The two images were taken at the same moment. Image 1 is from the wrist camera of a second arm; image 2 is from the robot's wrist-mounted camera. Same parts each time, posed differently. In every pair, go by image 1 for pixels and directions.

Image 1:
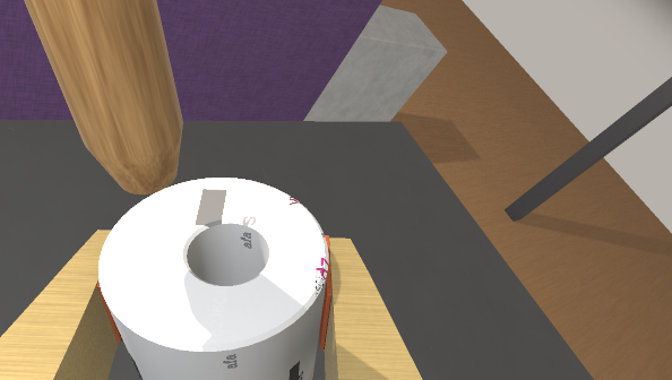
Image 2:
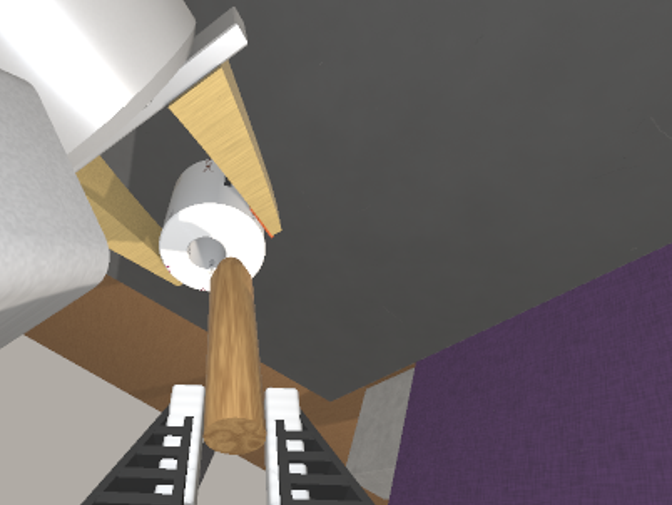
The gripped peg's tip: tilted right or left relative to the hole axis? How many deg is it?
3° right

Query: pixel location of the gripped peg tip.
(148, 175)

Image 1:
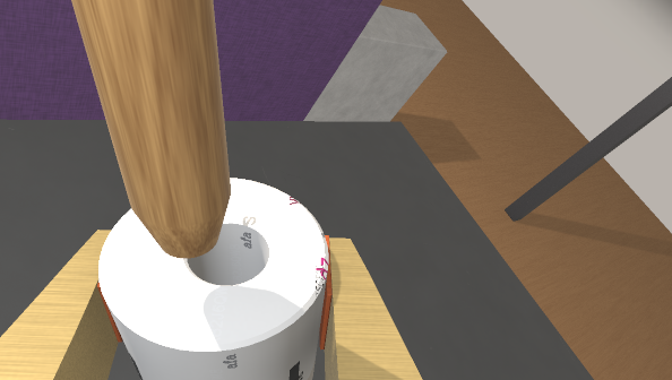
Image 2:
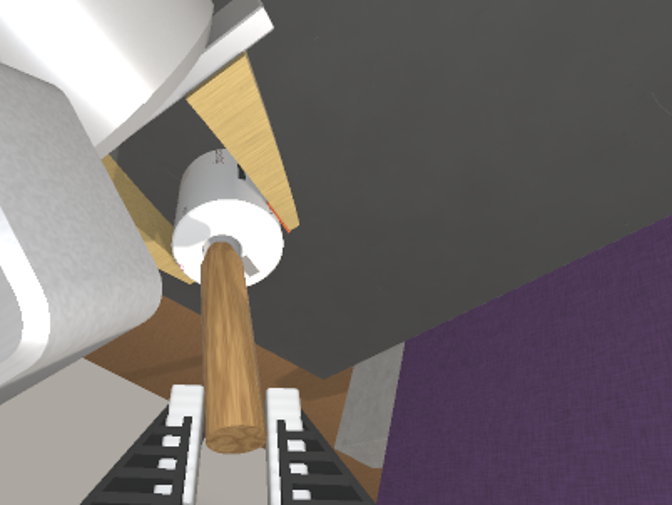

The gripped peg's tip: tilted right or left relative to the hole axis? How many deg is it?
0°

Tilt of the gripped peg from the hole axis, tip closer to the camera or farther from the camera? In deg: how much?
4° closer

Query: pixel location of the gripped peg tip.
(189, 237)

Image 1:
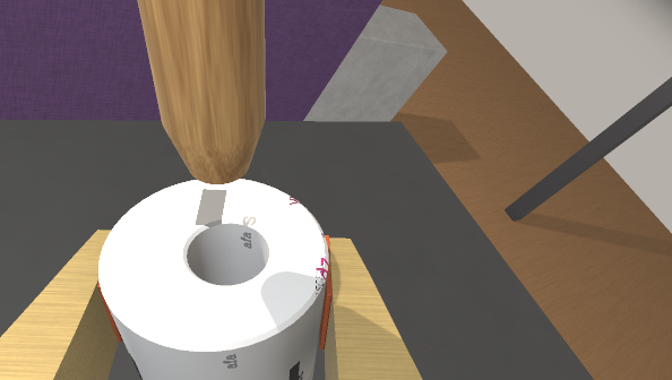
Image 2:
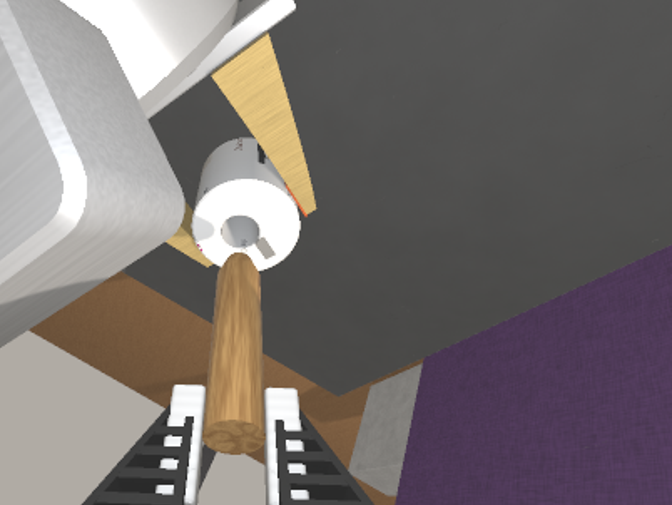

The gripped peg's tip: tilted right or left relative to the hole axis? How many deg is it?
0°

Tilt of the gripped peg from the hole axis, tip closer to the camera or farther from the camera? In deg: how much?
0°

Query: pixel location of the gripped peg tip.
(219, 164)

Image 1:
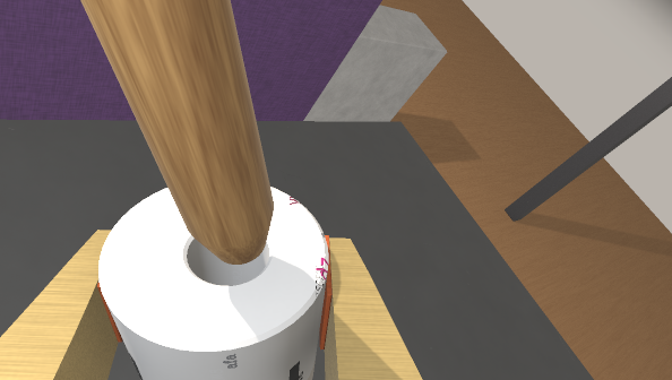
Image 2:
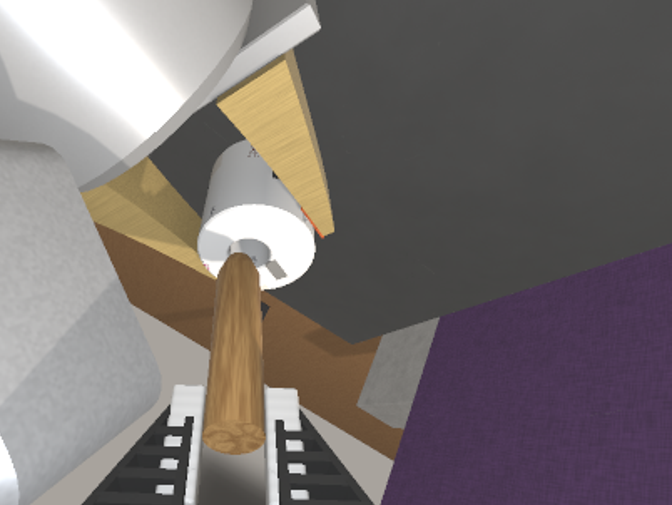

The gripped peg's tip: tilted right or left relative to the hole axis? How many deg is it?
9° right

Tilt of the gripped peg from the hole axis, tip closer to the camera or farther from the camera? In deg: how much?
5° farther

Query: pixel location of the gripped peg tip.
(239, 242)

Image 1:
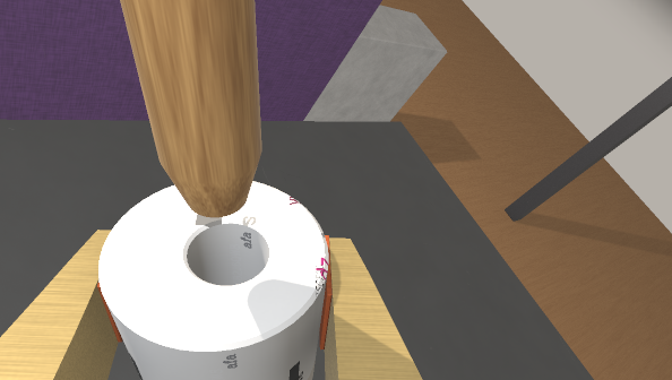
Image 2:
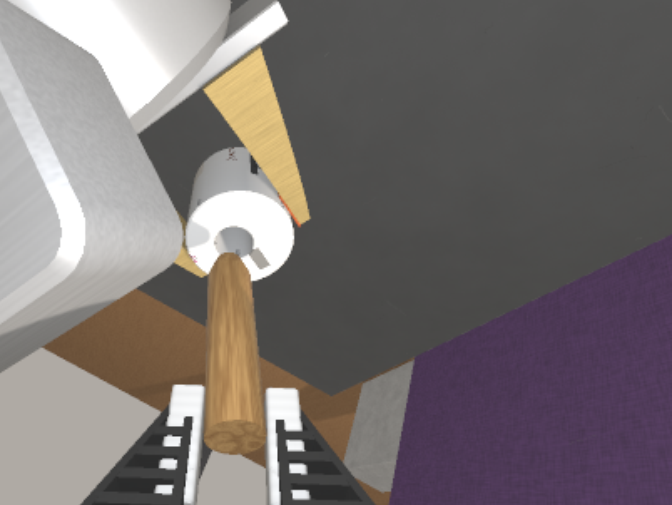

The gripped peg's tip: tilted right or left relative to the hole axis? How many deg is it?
1° right

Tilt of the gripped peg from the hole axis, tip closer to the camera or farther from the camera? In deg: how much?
1° closer

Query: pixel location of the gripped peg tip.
(217, 196)
